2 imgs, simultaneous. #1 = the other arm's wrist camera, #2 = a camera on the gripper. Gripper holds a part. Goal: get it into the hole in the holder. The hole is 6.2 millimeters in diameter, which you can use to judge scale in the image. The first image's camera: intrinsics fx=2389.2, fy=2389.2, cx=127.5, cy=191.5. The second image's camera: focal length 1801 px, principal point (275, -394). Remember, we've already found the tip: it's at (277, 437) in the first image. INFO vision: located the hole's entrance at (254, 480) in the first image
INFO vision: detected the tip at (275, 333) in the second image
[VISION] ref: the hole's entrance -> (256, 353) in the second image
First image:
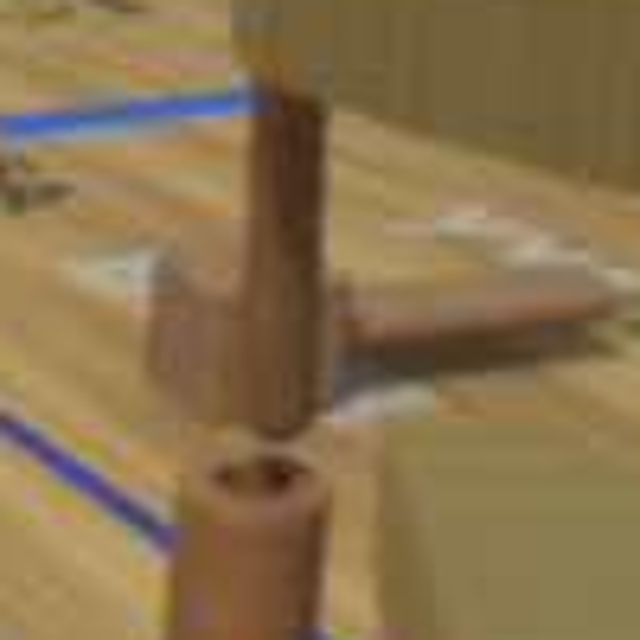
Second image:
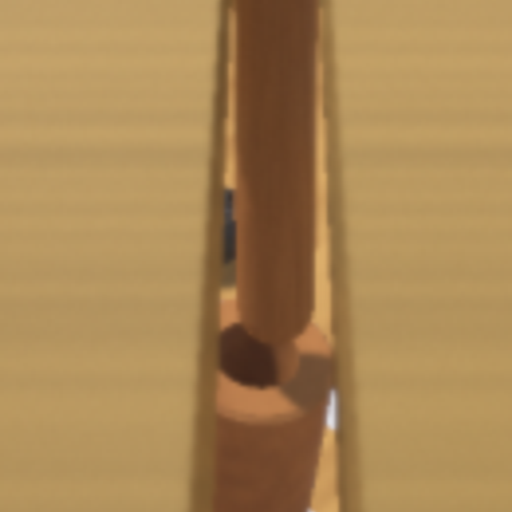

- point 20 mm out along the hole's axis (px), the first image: (281, 220)
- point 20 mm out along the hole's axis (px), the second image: (294, 123)

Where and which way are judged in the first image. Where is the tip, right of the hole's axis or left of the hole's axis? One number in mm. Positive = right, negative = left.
1

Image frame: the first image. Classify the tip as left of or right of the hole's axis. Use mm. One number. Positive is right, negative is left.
1
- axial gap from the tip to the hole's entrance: 3 mm
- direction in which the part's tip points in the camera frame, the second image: [0.00, 0.94, 0.34]

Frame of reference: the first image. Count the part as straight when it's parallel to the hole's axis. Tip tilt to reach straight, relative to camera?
7.2° toward the camera.

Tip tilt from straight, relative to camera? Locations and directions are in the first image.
7.2° away from the camera.

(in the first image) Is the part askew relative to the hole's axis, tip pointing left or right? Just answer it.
right

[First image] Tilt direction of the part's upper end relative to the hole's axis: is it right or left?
left
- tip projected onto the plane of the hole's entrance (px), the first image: (272, 477)
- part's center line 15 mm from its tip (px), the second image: (275, 151)
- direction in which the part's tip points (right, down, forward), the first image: [0.00, 0.91, 0.42]
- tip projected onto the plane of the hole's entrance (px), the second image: (269, 368)
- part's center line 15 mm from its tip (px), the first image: (283, 252)

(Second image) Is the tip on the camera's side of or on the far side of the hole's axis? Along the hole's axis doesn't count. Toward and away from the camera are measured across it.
camera's side

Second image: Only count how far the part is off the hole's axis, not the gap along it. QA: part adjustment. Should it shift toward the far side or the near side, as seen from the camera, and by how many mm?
Far side, 1 mm
